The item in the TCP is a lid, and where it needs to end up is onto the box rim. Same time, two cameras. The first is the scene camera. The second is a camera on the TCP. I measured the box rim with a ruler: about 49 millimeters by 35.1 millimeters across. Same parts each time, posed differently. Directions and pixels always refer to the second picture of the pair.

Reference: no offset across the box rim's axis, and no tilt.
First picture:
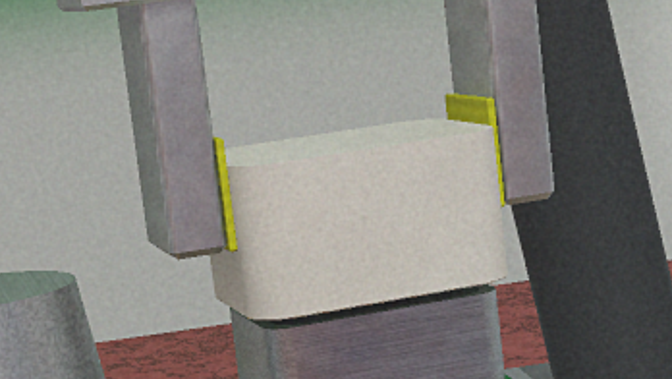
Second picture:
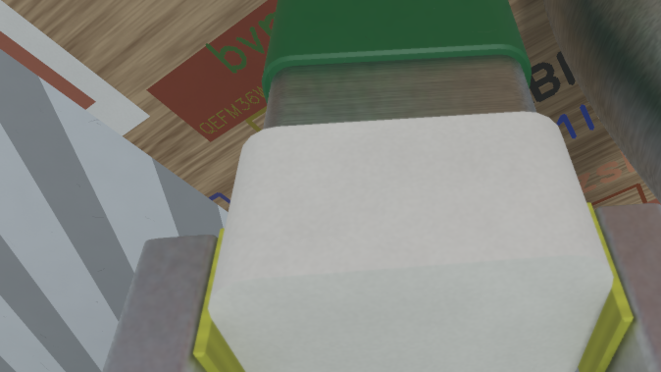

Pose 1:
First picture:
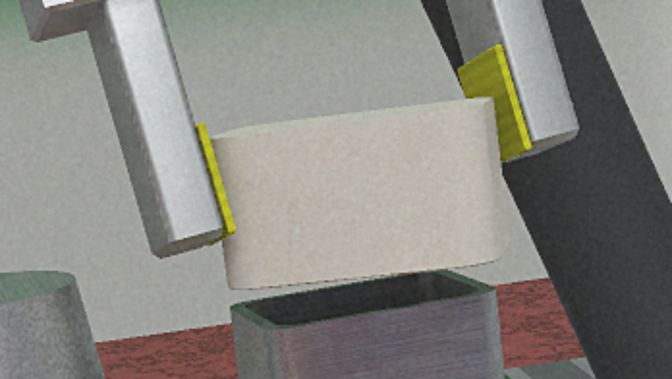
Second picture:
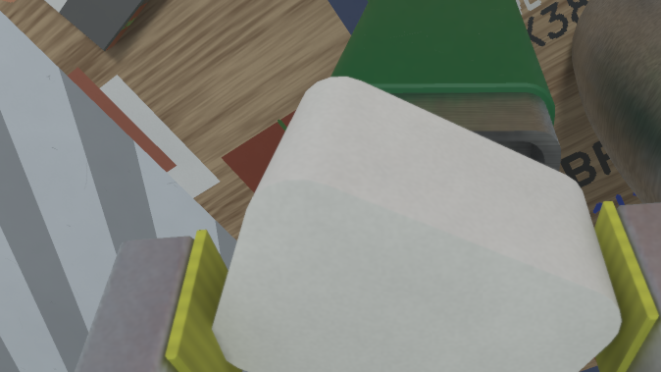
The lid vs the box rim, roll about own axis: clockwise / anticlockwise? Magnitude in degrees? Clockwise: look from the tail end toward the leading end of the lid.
27° clockwise

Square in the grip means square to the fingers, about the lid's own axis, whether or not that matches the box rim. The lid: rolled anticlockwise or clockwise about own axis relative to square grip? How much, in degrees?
27° clockwise

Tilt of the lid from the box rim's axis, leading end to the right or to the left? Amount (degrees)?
0°

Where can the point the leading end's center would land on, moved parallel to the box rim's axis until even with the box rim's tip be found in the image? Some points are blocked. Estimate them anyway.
[422, 197]

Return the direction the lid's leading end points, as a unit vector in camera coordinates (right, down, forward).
[0.03, -0.67, 0.75]

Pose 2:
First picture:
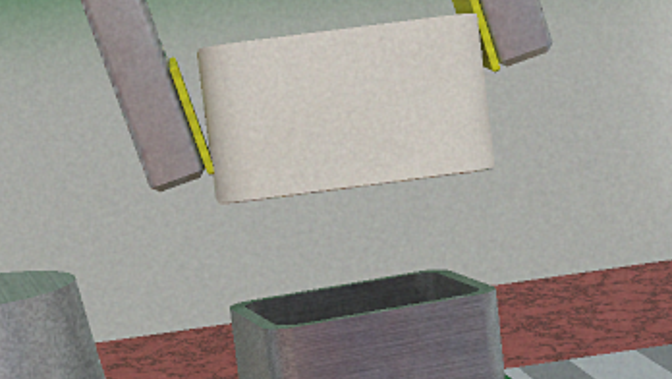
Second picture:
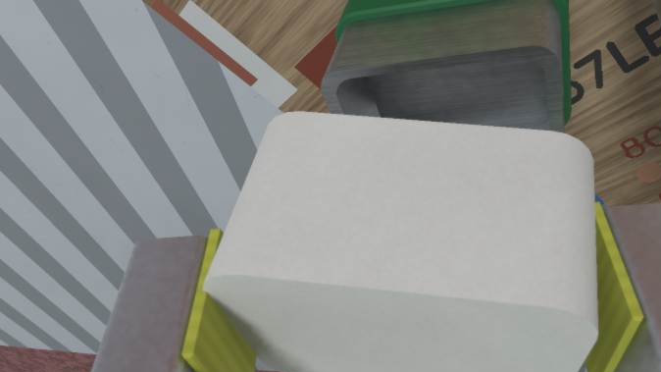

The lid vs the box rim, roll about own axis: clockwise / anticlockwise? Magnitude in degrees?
12° clockwise

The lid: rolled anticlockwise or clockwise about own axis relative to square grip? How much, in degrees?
1° anticlockwise

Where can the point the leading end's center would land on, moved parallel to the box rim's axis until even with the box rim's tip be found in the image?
[444, 119]

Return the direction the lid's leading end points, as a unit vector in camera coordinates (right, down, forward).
[0.13, -0.85, 0.51]

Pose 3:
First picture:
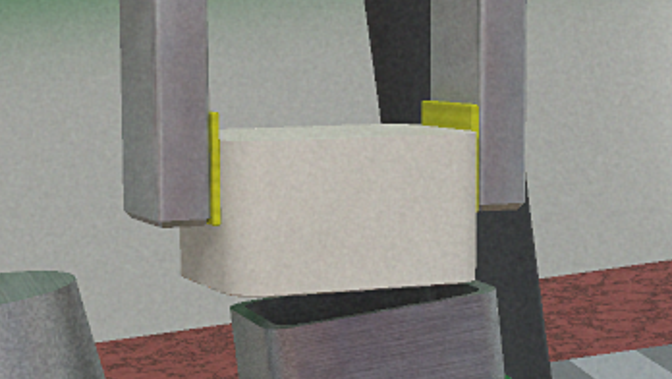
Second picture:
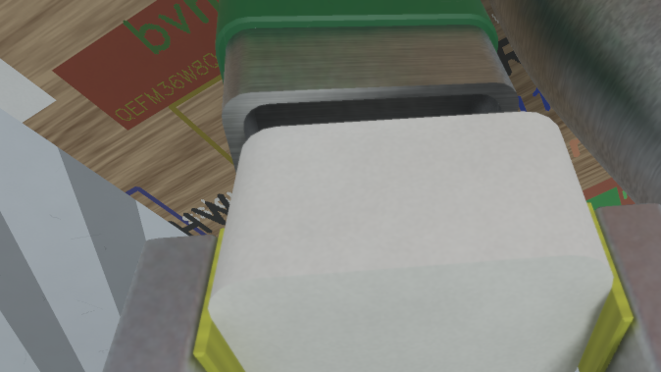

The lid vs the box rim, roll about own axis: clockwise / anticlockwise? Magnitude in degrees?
6° anticlockwise

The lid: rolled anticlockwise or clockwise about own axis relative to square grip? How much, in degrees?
0°

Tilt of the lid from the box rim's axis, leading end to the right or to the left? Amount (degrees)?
7° right

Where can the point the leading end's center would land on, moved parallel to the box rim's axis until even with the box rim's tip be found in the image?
[404, 191]

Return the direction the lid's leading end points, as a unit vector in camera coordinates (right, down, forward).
[-0.09, -0.79, 0.61]
